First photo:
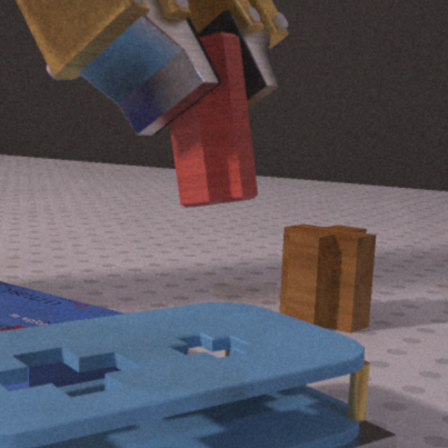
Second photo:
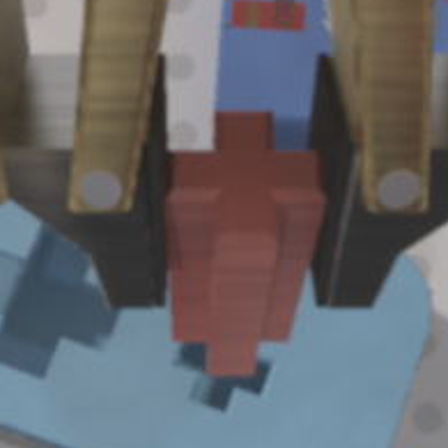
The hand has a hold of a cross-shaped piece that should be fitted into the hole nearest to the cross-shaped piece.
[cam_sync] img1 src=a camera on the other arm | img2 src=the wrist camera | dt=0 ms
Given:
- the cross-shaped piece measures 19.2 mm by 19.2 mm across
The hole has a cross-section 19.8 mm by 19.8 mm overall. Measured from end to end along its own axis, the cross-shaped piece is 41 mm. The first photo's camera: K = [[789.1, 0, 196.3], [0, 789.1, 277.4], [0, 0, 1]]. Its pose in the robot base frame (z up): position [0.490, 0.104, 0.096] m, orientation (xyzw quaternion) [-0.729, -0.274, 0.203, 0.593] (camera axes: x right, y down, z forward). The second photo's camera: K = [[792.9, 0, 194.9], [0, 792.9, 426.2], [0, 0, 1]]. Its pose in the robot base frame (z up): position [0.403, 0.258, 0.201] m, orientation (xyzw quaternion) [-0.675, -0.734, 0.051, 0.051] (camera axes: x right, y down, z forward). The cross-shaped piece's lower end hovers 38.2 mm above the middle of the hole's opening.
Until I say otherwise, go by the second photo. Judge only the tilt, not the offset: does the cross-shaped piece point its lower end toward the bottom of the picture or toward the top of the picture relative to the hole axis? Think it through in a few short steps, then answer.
Lower end at [229, 325]
30 mm back along its center line: [240, 222]
If it were straight, that would be at [241, 262]
The difference has a component of 42.2 px toward the top of the picture
At about 7.32 px/mm, that's 42.2 / 7.32 = 5.8 mm
Its upper end leans asin(5.8 / 30) = 11° that way, so its lower end points toward the bottom of the picture
Answer: down

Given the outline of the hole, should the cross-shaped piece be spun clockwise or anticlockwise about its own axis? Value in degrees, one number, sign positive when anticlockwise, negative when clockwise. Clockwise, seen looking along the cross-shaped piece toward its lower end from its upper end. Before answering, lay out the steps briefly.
Across its lower end, its midline runs from [178, 325] to [280, 325]
Matched to the hole, that would run from [181, 309] to [278, 341]
So it's rolled about 20° anticlockwise
Answer: -20

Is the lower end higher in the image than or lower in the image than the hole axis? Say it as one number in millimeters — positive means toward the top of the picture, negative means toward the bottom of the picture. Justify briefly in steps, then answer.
Lower end at [229, 325], hole at [224, 363]
Gap along the axis ≈ 38.2 mm
Pushed straight in, it lands at [220, 373]
Its miss has a component of 9.8 px toward the bottom of the picture
Scale that way ≈ 4.55 px/mm
Offset = 9.8 / 4.55 = 2.2 mm
Answer: -2.2
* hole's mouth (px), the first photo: [209, 344]
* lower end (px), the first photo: [219, 203]
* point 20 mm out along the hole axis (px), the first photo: [211, 271]
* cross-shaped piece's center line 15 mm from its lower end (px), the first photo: [211, 144]
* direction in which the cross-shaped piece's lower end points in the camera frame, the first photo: [0.13, 0.99, 0.10]
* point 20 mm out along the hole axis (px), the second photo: [229, 340]
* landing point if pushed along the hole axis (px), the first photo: [214, 346]
